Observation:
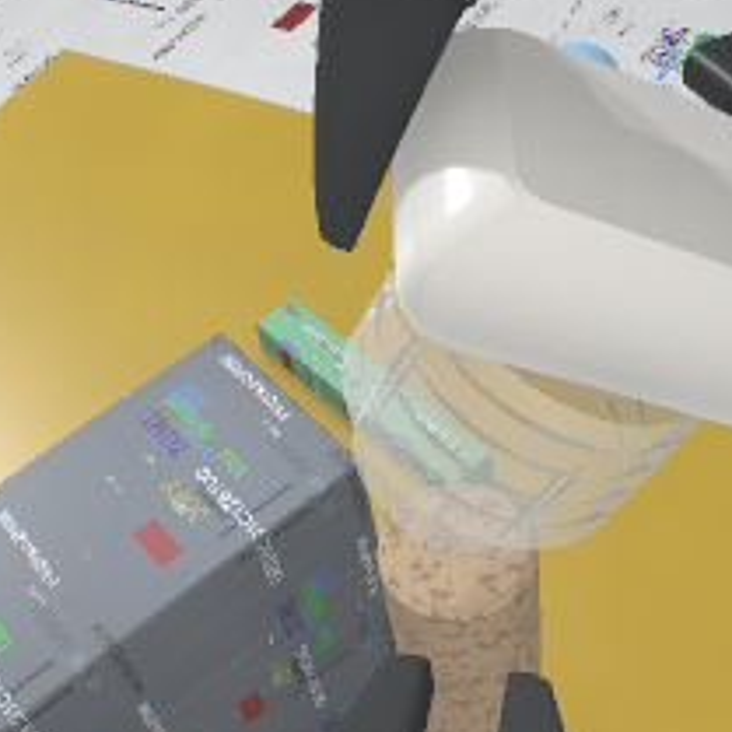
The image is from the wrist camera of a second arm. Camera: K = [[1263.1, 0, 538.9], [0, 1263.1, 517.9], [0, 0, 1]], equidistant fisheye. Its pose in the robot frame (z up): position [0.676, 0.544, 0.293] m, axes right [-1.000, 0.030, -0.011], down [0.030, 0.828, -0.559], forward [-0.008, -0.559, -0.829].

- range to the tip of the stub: 19.6 cm
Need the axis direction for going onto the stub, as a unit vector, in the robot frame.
[0.00, 0.00, -1.00]
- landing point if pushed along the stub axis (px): [457, 543]
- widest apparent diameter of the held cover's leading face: 206 px
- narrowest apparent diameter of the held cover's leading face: 148 px
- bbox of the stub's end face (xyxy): [386, 485, 529, 606]
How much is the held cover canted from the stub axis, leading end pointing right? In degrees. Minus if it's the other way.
-29.2
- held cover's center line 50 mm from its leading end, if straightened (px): [418, 200]
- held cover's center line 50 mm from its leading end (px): [634, 228]
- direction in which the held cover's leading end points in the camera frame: [-0.48, 0.52, 0.71]
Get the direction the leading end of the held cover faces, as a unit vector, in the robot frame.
[0.49, 0.03, -0.87]
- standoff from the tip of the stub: 20 mm
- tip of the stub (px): [457, 544]
